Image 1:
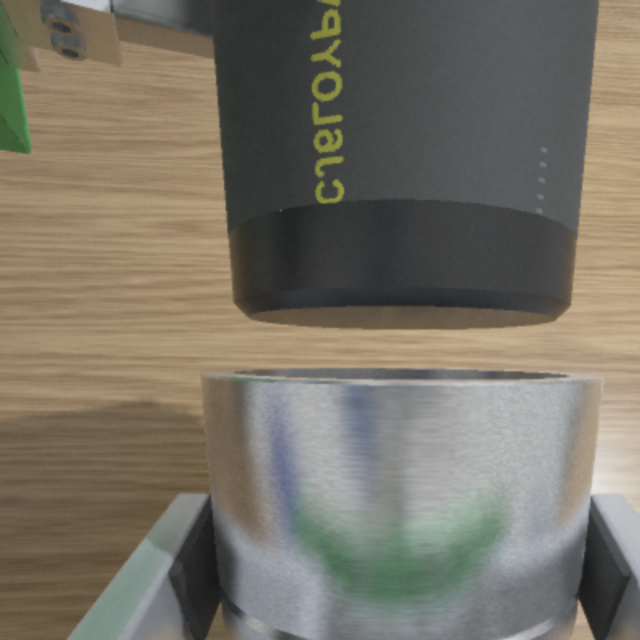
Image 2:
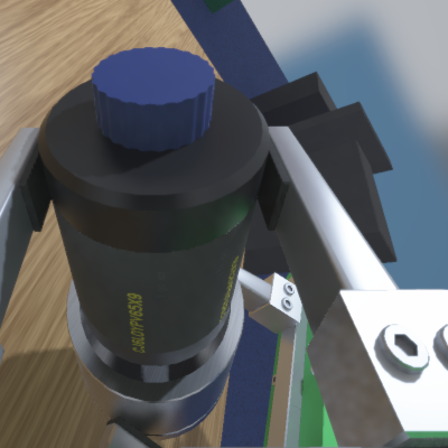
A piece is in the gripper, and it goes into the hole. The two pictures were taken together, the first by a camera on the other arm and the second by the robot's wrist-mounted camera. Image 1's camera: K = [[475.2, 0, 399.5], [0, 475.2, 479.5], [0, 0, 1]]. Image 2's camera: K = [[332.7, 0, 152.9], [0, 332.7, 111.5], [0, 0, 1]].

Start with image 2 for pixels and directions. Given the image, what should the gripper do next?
It's lined up and straight, so guide it straight in.
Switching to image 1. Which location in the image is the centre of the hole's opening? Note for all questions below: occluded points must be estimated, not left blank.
(401, 372)
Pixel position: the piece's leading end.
(402, 321)
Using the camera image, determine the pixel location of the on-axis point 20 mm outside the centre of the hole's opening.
(403, 253)
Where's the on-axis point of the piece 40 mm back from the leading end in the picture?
(404, 54)
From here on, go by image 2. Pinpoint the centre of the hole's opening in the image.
(154, 291)
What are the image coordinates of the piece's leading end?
(155, 279)
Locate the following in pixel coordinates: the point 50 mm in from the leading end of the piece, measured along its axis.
(154, 186)
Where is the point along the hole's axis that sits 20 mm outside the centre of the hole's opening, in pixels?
(154, 261)
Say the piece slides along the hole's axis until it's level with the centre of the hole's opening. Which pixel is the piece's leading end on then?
(155, 291)
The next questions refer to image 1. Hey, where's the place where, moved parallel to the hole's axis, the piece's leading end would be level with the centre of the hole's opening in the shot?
(401, 372)
